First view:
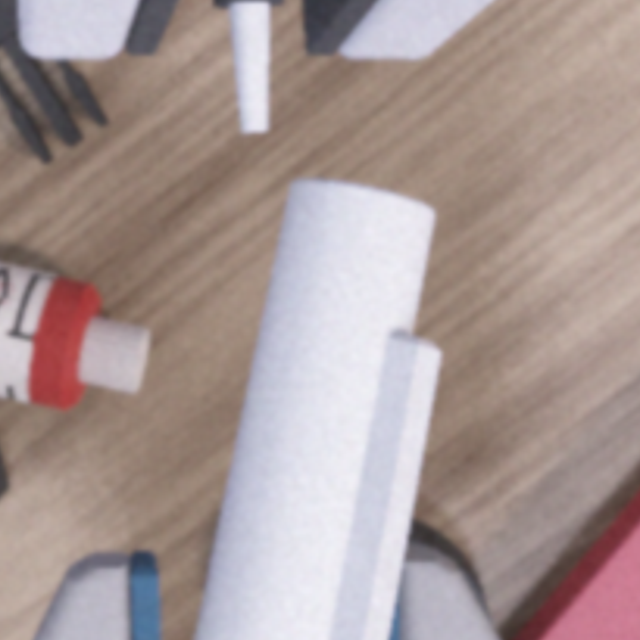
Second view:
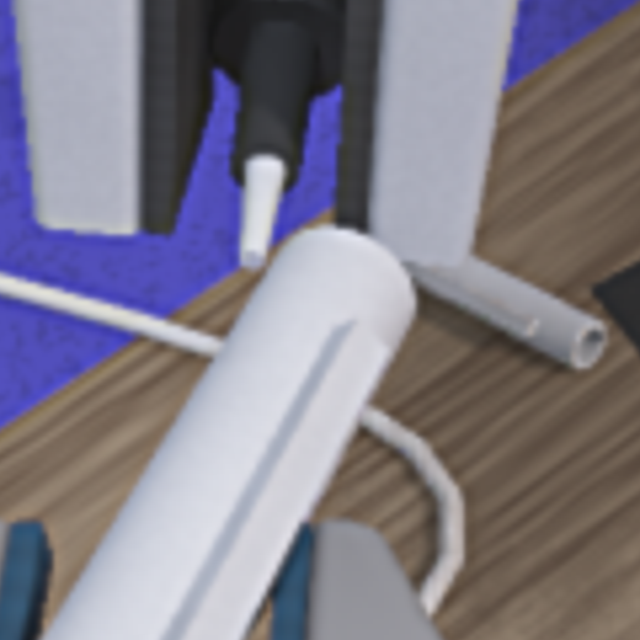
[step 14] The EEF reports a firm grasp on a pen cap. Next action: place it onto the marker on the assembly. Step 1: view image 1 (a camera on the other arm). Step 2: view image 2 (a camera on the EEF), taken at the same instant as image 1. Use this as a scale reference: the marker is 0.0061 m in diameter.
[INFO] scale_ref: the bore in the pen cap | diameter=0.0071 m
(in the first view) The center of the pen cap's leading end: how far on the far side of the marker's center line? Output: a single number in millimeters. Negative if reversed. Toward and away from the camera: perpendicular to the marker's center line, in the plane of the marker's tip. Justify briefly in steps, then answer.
The first view: leading end at (362, 195), marker at (254, 130)
The second view: leading end at (346, 285), marker at (252, 260)
Let g be the gap along the axis, d the offset away from the first view's camera, and s the offset to the right in the first view
s ≈ 7.7 mm
In the first view it looks 5.1 mm out along the axis: 1.0 g + 0.03 d = 5.1
In the second view it looks 0.8 mm out along the axis: 0.71 g + 0.66 d - 0.25 s = 0.8
Solving: g = 5.1 mm, d = -1.4 mm
Final answer: -1.4

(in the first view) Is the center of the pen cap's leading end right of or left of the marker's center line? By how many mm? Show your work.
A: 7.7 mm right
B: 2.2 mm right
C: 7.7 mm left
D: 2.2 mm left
Leading end at (362, 195), marker at (254, 130)
Gap along the axis ≈ 5.1 mm
Pushed straight on, it lands at (358, 126)
Its miss has a component of 104.5 px right
Scale that way ≈ 13.57 px/mm
Offset = 104.5 / 13.57 = 7.7 mm
Final answer: A

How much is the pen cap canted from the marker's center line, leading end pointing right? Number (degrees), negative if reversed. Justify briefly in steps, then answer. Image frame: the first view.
Leading end at (362, 195)
30 mm back along its center line: (278, 614)
If it were straight, that would be at (384, 615)
The difference has a component of 106.1 px left
At about 14.5 px/mm, that's 106.1 / 14.5 = 7.3 mm
Its back end leans asin(7.3 / 30) = 14° that way, so its leading end points right
Final answer: 14

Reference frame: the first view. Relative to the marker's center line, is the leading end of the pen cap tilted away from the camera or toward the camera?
Away
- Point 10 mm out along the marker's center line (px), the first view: (260, 263)
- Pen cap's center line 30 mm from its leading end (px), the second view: (177, 587)
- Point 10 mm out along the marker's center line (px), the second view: (238, 360)
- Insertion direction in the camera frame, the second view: [0.00, -0.72, 0.69]
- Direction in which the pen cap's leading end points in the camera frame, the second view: [0.26, -0.61, 0.74]
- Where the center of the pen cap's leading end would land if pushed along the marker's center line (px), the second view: (351, 234)

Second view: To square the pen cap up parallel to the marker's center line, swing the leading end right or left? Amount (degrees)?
Left, 16°

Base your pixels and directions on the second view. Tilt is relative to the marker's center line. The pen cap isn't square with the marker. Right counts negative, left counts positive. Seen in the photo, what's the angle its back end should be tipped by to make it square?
-16°
